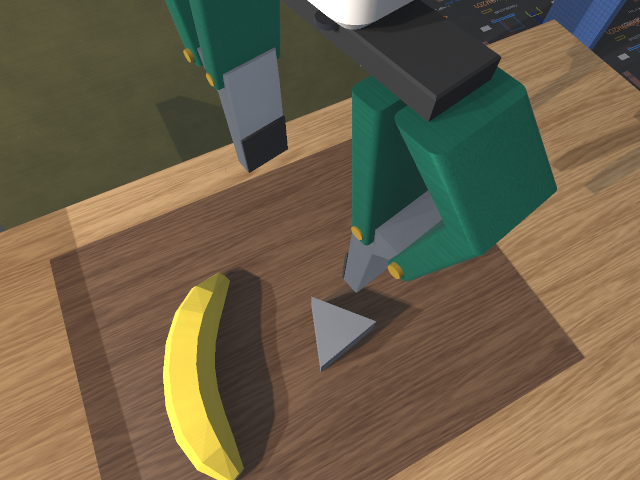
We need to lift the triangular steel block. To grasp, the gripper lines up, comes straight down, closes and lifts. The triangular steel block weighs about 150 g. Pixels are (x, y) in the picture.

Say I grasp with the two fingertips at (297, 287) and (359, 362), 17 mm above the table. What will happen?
It's held firmly, and lifts cleanly.
